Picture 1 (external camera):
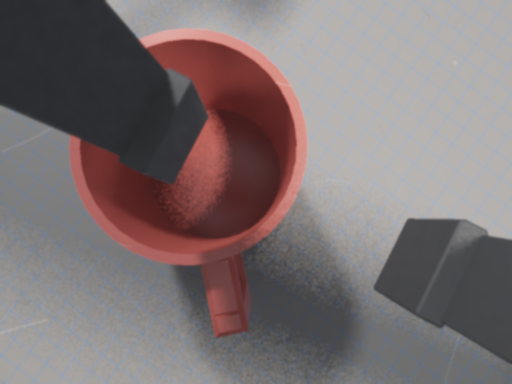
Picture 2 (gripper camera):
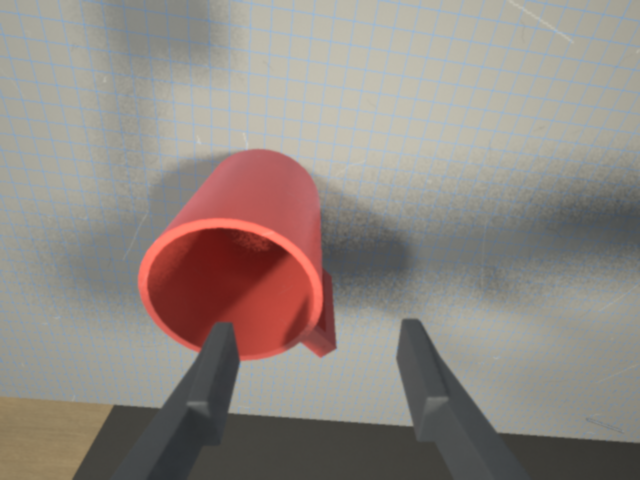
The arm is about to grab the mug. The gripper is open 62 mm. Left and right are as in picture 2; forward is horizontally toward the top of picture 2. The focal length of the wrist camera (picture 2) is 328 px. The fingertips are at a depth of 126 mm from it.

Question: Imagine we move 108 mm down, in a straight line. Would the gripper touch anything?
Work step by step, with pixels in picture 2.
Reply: Path of the gripper's tip: (317, 340) to (316, 216)
Height above the table: 122 mm to 15 mm
Nothing is in the way.
Answer: No
